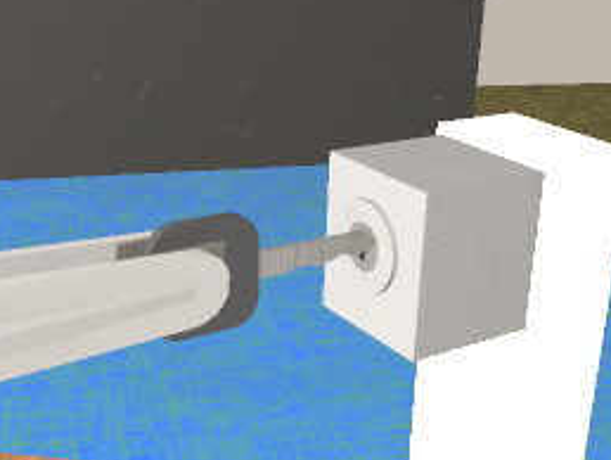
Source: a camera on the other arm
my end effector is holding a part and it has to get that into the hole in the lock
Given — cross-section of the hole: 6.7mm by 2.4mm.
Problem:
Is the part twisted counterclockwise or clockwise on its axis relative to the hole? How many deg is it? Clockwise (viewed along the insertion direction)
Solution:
Unclear from this view: somewhere between 6° clockwise and 31° counterclockwise. I'd look again from closer, or from another side.

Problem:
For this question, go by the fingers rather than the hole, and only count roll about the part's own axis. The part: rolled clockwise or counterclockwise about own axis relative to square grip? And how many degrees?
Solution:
Unclear from this view: somewhere between 5° clockwise and 32° counterclockwise. I'd look again from closer, or from another side.

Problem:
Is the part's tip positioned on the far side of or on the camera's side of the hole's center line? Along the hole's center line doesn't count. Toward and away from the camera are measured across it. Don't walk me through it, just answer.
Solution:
camera's side
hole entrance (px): (362, 247)
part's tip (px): (373, 241)
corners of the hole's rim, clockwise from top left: (360, 232), (366, 235), (364, 261), (359, 258)
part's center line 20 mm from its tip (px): (302, 256)
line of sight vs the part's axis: 55°
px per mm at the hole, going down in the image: 4.2
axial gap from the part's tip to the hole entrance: 0.1 mm
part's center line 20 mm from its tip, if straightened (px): (302, 256)
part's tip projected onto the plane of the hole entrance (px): (373, 241)
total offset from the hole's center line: 5.0 mm
